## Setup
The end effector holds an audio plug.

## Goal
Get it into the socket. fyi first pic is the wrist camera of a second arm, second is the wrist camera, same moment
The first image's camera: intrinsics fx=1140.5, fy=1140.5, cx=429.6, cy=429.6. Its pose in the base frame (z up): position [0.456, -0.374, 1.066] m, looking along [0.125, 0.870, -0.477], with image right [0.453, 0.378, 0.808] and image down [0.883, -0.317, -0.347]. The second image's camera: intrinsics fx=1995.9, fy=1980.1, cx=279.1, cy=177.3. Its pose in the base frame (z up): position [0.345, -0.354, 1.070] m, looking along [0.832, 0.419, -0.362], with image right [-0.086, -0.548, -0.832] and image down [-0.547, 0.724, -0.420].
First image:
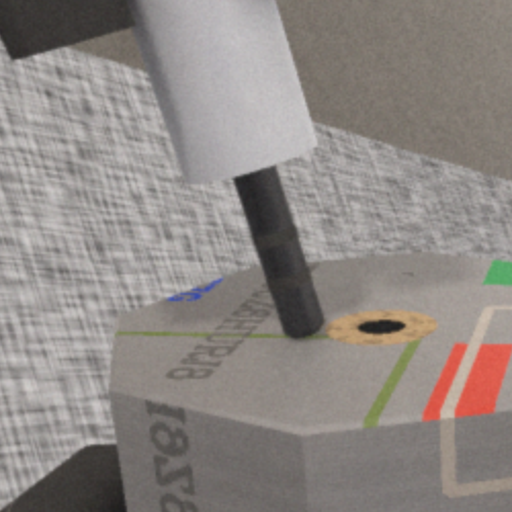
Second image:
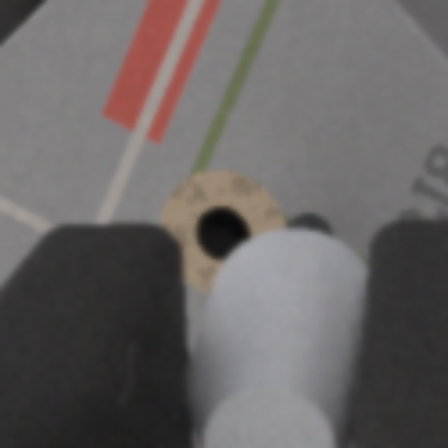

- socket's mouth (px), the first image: [381, 327]
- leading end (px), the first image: [306, 332]
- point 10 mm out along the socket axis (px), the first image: [374, 206]
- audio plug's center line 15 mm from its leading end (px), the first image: [247, 149]
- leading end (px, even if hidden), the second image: [308, 235]
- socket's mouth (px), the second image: [223, 233]
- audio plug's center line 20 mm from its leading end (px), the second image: [288, 345]
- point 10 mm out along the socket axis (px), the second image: [174, 273]
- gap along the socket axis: 0 mm
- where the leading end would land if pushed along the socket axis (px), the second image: [310, 233]
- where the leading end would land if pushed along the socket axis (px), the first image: [306, 337]

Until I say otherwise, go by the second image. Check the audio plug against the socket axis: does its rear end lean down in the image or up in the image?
down

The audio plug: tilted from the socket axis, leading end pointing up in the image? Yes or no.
yes

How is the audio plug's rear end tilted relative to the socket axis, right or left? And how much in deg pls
12° right

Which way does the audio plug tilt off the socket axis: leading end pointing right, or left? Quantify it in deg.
12° left
